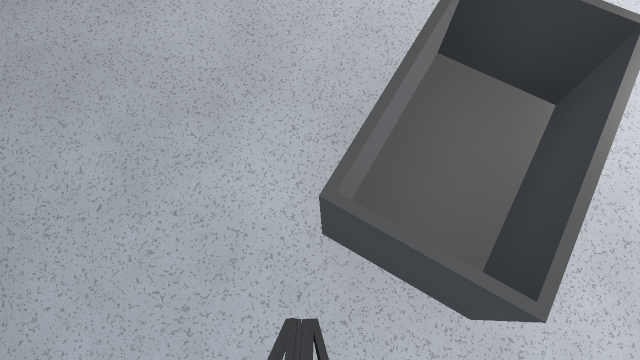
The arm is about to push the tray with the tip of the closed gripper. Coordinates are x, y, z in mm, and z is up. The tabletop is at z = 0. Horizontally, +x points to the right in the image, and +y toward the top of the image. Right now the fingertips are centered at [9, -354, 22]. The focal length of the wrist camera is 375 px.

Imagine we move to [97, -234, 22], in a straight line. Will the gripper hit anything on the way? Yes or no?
Yes

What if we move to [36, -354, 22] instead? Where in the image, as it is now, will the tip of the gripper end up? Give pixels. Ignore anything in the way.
[376, 323]

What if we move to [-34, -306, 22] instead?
[203, 200]

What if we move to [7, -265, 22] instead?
[301, 112]
